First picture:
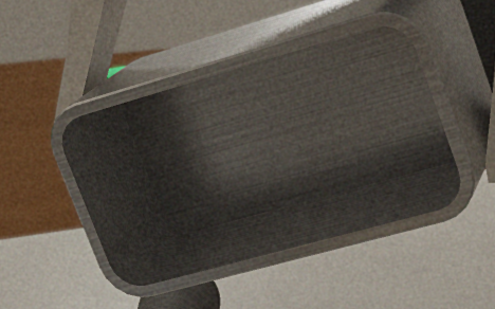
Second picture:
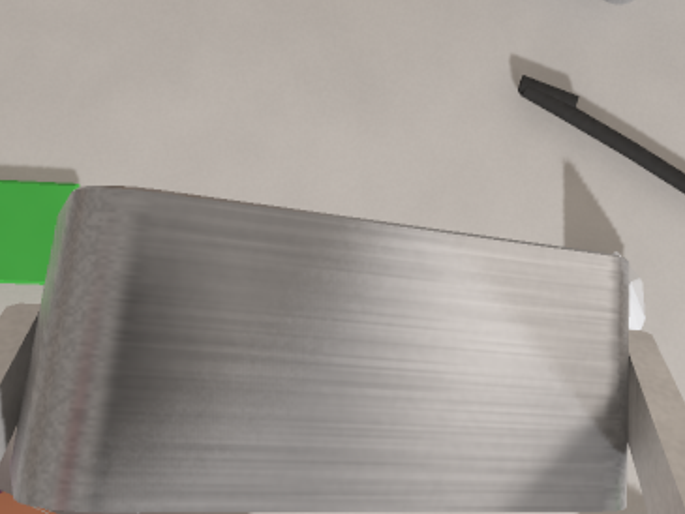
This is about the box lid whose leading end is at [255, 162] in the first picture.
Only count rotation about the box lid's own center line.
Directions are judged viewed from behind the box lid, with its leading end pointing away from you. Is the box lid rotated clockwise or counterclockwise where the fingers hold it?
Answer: clockwise
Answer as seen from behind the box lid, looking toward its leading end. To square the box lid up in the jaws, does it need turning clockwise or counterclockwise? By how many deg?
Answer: 19.8 deg counterclockwise
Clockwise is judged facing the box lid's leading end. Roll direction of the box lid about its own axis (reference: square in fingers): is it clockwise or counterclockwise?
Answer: counterclockwise
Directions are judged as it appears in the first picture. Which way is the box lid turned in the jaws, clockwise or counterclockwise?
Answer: counterclockwise
